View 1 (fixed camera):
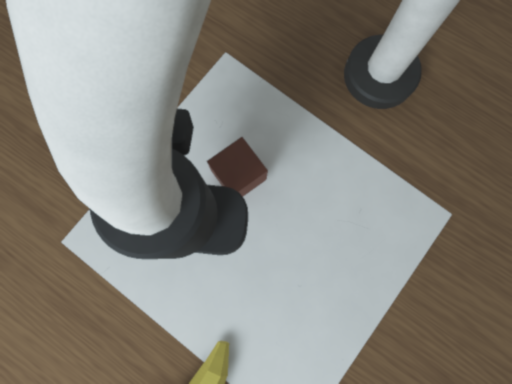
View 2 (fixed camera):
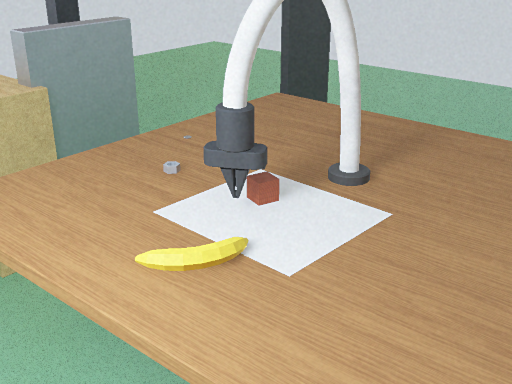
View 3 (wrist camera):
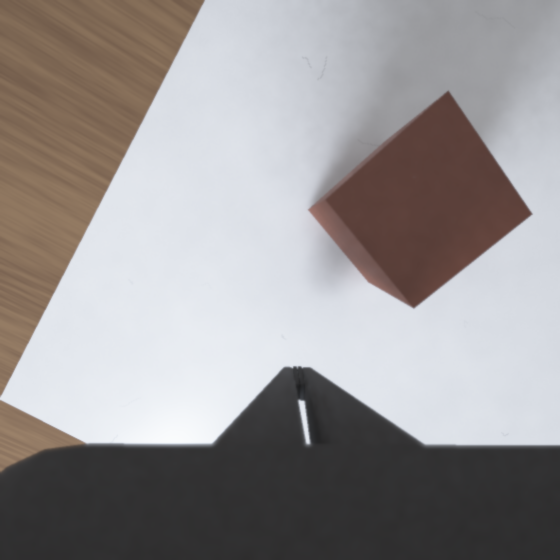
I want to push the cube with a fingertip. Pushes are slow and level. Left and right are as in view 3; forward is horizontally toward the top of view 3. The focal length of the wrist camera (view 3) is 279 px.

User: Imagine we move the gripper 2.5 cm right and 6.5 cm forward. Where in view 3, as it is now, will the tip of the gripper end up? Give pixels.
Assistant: (364, 213)

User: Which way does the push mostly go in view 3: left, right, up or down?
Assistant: up

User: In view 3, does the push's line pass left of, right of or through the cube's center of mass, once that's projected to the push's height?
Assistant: Left of it

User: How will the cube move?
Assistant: It slides, and turns clockwise by about 15° (seen from above).
